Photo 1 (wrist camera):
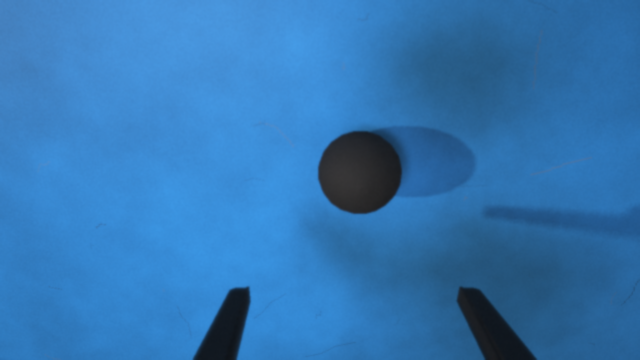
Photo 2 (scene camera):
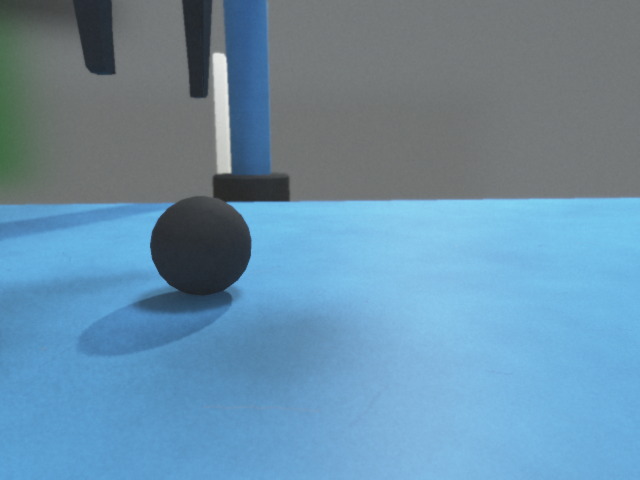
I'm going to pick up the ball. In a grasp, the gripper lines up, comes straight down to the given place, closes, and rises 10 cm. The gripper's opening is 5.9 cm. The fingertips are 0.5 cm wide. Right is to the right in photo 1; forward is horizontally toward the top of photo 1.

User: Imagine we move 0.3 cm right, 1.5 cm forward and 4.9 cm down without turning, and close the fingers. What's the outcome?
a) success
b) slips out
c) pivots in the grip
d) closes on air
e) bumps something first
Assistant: a
